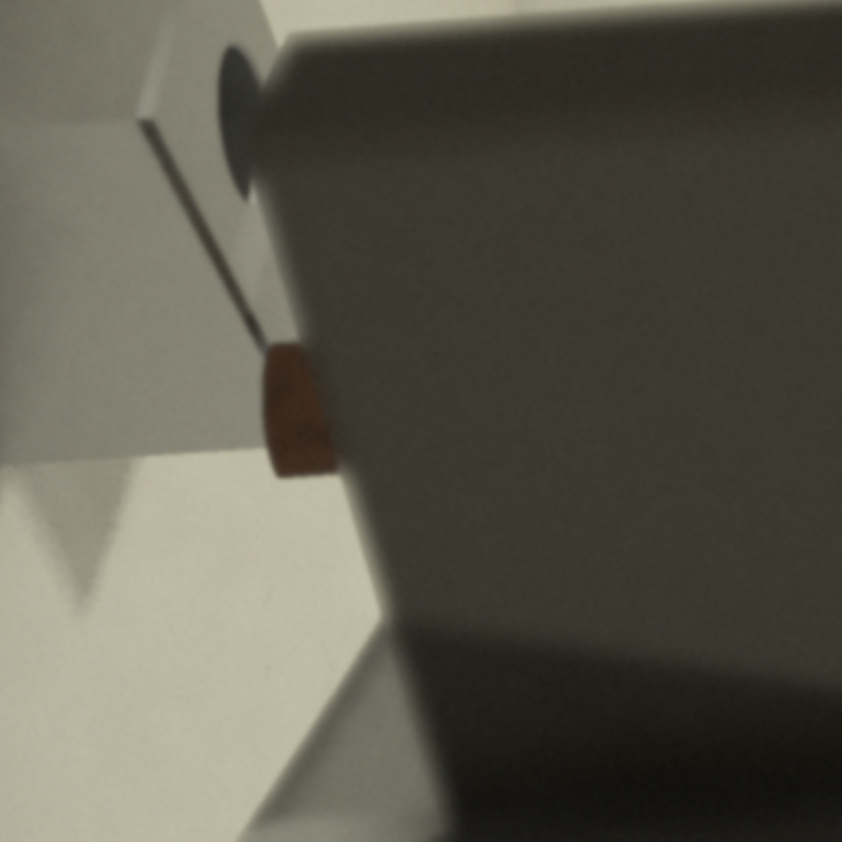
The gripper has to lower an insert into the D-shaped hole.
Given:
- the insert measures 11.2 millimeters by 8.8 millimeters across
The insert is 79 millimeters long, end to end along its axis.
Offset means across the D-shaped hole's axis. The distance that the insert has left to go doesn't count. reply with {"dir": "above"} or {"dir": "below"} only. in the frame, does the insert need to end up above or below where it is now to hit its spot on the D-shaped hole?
{"dir": "above"}
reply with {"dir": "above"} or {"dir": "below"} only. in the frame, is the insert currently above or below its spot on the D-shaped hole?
{"dir": "below"}
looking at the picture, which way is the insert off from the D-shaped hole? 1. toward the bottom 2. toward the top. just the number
1
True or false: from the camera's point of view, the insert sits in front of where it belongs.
True
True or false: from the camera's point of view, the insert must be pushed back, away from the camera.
True
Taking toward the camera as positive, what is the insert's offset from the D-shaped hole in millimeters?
3.1 mm
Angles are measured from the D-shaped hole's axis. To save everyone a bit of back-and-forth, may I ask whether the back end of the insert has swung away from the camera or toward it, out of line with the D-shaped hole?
Away
